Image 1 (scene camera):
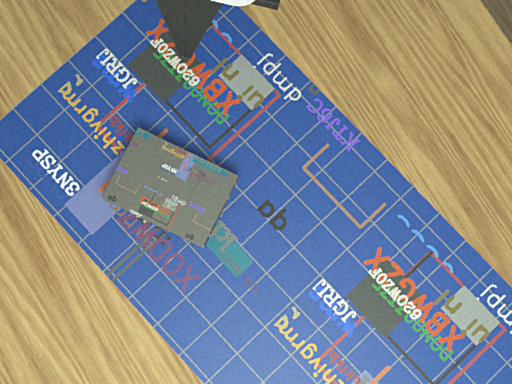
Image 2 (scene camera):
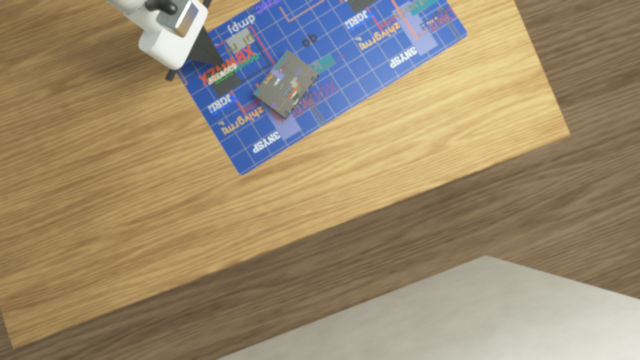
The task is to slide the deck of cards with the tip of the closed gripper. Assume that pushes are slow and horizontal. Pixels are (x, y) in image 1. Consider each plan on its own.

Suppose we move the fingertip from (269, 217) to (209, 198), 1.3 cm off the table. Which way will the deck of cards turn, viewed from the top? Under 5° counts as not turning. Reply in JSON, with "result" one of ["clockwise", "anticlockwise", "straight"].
{"result": "straight"}

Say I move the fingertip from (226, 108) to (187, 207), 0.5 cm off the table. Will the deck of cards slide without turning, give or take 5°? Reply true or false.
false

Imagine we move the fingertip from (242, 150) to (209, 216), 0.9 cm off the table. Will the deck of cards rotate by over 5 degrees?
Yes.

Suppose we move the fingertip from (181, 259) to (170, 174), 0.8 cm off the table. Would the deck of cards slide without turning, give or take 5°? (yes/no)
no

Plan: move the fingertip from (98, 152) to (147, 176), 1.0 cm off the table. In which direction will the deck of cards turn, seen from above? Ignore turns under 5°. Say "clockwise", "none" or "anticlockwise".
none

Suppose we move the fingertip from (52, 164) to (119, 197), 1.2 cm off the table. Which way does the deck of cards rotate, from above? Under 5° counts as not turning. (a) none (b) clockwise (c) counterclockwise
c
